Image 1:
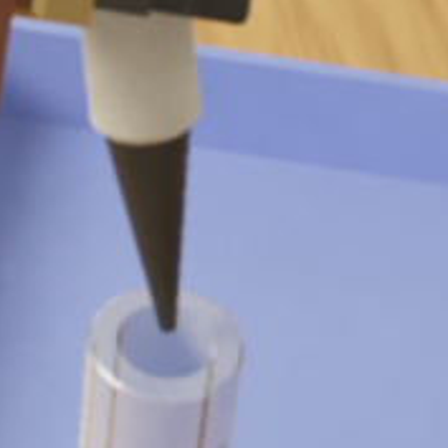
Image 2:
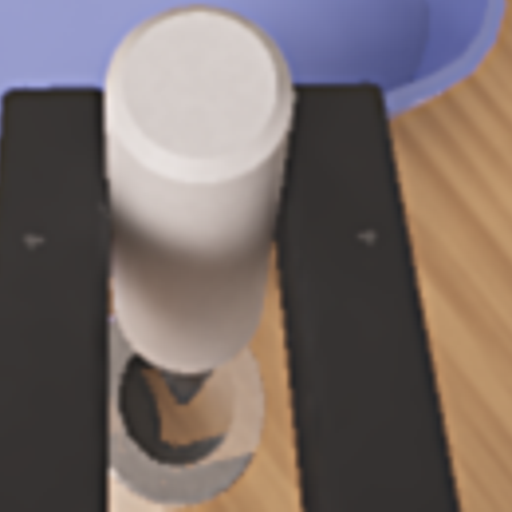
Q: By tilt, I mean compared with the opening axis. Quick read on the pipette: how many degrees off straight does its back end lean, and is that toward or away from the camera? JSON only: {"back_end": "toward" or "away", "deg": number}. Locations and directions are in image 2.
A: {"back_end": "toward", "deg": 13}
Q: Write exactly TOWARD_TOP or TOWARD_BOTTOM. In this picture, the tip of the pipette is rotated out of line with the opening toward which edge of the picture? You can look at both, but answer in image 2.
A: TOWARD_BOTTOM
